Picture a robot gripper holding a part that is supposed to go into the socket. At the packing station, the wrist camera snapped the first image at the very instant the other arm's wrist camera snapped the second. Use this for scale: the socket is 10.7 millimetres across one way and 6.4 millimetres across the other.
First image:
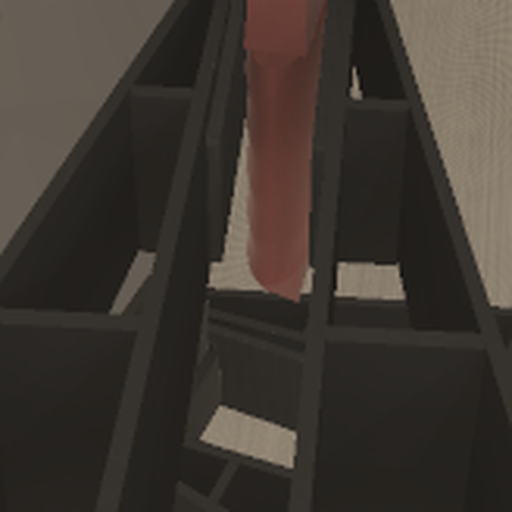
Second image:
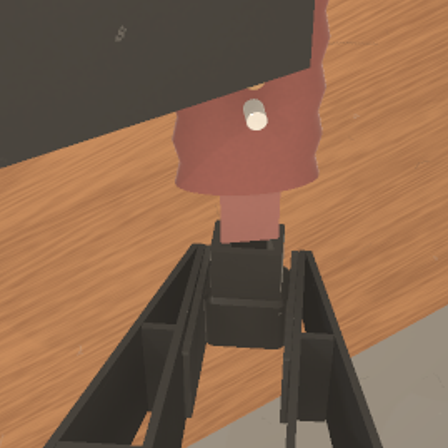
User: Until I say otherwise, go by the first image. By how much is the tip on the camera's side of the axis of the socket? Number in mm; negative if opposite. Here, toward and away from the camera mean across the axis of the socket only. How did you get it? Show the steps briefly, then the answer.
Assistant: The first image: tip at (286, 273), socket at (154, 320)
The second image: tip at (247, 231), socket at (248, 237)
Let g be the gap along the axis, d the offset away from the first image's camera, and s the offset to the right in the first image
s ≈ 18.1 mm
In the first image it looks 4.0 mm out along the axis: 0.62 g + 0.78 d - 0.05 s = 4.0
In the second image it looks -0.1 mm across the axis (right is positive): 0.91 d + 0.41 s = -0.1
Solving: g = 18.3 mm, d = -8.3 mm
Answer: 8.3
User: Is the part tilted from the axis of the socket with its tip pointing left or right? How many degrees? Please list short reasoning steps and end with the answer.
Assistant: Tip at (286, 273)
30 mm back along its center line: (288, 108)
If it were straight, that would be at (288, 108)
The difference has a component of 0.0 px left
At about 8.31 px/mm, that's 0.0 / 8.31 = 0.0 mm
Its rear end leans asin(0.0 / 30) = 0° that way
Answer: 0 degrees
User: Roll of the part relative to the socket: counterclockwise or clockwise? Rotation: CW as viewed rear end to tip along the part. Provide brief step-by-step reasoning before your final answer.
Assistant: Across its tip, its midline runs from (266, 270) to (306, 276)
Matched to the socket, that would run from (268, 266) to (304, 279)
So it's rolled about 13° counterclockwise
Answer: Counterclockwise
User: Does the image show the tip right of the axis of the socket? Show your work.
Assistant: Tip at (286, 273), socket at (154, 320)
Gap along the axis ≈ 18.3 mm
Pushed straight in, it lands at (285, 359)
Its miss has a component of 129.7 px right
Scale that way ≈ 7.16 px/mm
Offset = 129.7 / 7.16 = 18.1 mm
Answer: Yes
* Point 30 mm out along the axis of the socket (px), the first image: (144, 172)
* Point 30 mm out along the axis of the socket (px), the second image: (249, 104)
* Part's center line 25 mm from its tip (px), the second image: (249, 96)
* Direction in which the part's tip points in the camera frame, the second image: [-0.07, 0.77, 0.63]
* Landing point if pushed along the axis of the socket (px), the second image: (246, 310)
